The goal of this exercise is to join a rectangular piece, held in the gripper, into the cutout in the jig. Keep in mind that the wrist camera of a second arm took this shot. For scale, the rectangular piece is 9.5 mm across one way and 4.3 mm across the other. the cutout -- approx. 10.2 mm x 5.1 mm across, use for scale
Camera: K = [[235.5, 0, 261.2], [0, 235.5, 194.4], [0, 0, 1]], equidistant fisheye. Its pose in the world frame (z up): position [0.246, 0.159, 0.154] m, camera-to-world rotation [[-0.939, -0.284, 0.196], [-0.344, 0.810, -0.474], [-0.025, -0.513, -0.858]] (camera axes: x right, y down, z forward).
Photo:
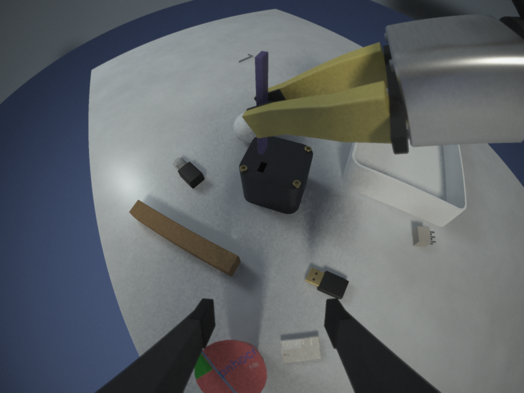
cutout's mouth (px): (262, 166)
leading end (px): (262, 149)
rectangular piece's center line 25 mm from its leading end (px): (262, 123)
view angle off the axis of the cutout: 38 degrees
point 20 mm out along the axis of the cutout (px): (261, 150)
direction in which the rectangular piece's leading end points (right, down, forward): [0.01, 0.55, 0.84]
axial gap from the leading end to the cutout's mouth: 21 mm
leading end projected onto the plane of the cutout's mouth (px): (263, 167)
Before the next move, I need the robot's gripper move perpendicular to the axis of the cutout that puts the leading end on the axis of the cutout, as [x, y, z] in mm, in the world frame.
[1.0, -0.5, 0.0]
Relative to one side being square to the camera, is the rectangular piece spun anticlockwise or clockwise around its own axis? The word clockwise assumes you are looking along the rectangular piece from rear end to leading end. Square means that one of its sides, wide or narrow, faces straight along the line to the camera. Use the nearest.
clockwise
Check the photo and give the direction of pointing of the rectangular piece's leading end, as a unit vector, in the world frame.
[0.00, 0.04, -1.00]
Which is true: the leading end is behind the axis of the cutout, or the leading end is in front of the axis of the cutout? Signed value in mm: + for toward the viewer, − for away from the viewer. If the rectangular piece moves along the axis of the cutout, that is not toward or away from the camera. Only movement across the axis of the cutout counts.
1
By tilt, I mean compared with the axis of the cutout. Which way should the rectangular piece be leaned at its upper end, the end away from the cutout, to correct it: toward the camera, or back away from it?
Toward the camera
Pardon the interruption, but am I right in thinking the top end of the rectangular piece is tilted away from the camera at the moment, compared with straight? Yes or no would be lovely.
Yes
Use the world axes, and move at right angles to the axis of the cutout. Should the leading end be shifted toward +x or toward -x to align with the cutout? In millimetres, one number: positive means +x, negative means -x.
1
